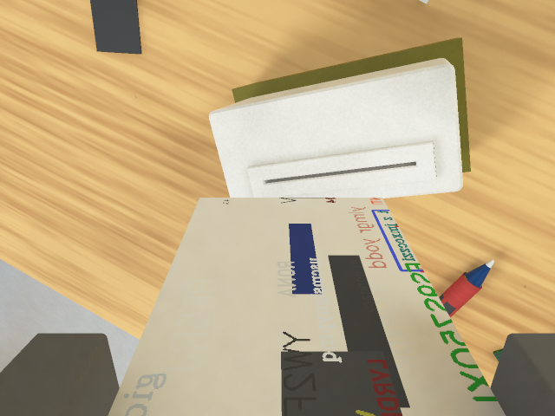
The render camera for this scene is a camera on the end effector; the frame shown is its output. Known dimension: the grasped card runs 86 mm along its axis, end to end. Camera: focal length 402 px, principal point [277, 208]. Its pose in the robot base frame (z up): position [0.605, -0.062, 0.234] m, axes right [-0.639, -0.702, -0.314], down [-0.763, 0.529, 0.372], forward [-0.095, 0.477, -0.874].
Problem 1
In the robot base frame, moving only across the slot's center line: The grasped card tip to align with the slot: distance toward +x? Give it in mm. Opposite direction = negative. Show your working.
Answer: Move to the right ≈ 7.8 mm, along [-0.67, -0.74, 0.00]
Move toward the bottom of the picture ≈ 0.0 mm, along [-0.74, 0.67, 0.00]
x: 7.8 × -0.67 + 0.0 × -0.74 = -5.2 mm
Answer: -5.2

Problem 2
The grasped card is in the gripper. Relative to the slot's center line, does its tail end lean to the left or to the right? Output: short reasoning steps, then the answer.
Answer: Leading end at [290, 198]
50 mm back along its center line: [299, 311]
If it were straight, that would be at [215, 292]
The difference has a component of 80.1 px to the right
At about 5.11 px/mm, that's 80.1 / 5.11 = 15.7 mm
Its tail end leans asin(15.7 / 50) = 18° that way, so its leading end points to the left
Answer: Right

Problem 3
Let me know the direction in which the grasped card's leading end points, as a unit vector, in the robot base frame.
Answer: [0.25, 0.20, -0.95]

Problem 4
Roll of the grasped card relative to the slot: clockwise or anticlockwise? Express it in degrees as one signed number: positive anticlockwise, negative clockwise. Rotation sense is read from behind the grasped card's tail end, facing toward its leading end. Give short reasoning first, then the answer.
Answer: Across its leading end, its midline runs from [204, 198] to [377, 198]
Matched to the slot, that would run from [208, 216] to [377, 180]
So it's rolled about 13° clockwise
Answer: -13

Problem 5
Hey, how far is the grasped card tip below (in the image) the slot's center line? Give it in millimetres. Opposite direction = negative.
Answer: 0.0

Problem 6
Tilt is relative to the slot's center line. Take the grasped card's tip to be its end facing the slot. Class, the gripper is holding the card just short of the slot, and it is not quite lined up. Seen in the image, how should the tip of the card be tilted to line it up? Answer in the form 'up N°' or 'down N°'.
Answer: down 3°

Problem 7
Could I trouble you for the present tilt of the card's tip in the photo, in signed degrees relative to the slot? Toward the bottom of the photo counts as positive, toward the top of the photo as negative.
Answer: -3°

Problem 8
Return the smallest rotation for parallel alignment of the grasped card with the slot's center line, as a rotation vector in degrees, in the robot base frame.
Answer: [-12, 14, 0]
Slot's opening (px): [334, 173]
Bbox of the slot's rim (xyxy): [266, 162, 412, 183]
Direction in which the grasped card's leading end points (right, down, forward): [0.00, -0.44, 0.90]
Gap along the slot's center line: 27.8 mm
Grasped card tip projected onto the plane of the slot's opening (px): [313, 171]
